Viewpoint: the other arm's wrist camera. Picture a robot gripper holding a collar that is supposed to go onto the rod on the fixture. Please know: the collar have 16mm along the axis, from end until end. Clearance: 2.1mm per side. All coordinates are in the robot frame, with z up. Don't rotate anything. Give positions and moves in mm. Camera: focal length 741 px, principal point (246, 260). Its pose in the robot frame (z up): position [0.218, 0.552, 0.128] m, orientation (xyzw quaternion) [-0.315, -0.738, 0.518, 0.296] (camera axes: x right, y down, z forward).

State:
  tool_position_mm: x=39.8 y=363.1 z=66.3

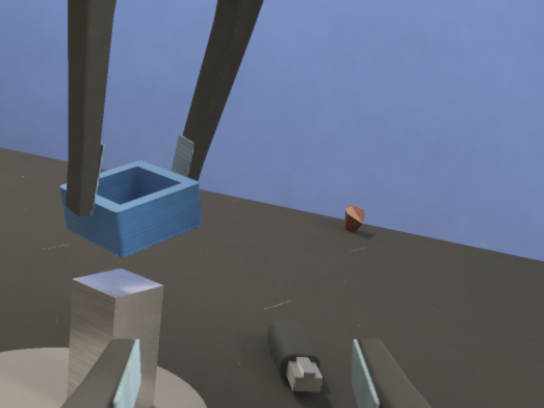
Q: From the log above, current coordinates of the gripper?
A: x=39.8 y=363.1 z=66.3
